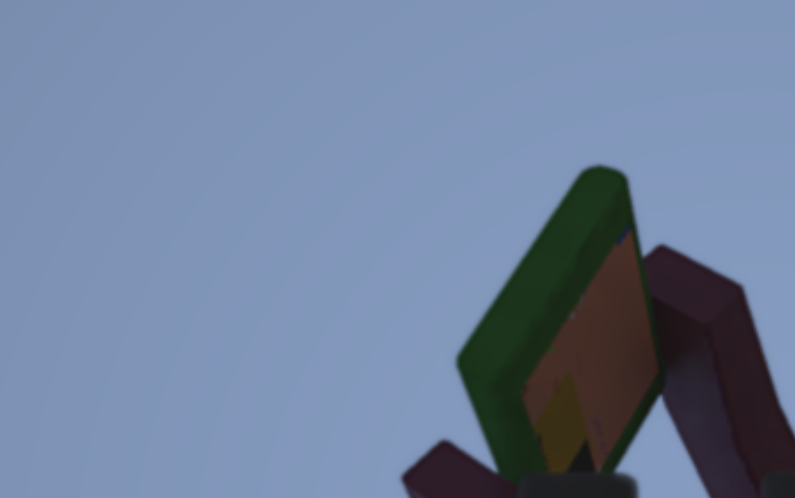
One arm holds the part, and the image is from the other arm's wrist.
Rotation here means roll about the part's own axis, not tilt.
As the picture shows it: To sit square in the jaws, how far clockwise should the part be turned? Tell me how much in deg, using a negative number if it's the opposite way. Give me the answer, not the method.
15.9
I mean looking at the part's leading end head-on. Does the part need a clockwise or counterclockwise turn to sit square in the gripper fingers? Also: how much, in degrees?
clockwise, 15.9°
